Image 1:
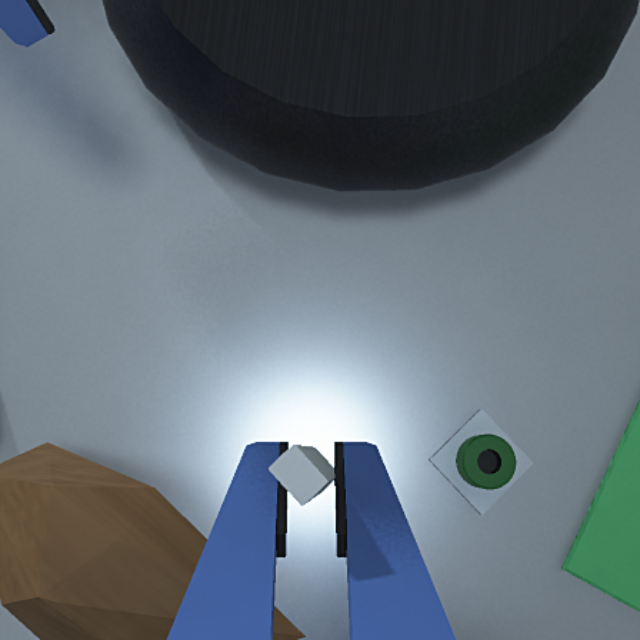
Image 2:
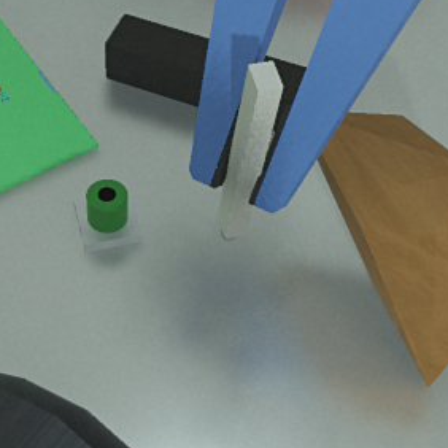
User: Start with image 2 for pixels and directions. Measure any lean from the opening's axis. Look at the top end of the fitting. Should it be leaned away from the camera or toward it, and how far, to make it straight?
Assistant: Away from the camera, 1.5 degrees
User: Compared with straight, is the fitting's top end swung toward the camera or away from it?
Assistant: The top end is swung toward the camera.
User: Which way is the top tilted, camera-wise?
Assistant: Toward the camera.
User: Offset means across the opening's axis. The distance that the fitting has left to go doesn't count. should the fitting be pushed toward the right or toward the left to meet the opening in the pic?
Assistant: toward the left
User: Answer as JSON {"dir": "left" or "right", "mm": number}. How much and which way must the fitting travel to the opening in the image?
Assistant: {"dir": "left", "mm": 29}
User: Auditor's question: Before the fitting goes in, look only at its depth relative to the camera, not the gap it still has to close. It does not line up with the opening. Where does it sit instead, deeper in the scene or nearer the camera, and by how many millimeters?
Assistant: Nearer the camera, 13 mm
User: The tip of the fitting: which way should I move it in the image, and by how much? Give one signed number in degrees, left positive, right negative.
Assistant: -3.2°
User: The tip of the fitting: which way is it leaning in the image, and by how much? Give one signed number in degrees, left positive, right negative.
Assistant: 3.2°
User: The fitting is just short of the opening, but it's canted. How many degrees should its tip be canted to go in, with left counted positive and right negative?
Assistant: -3.2°
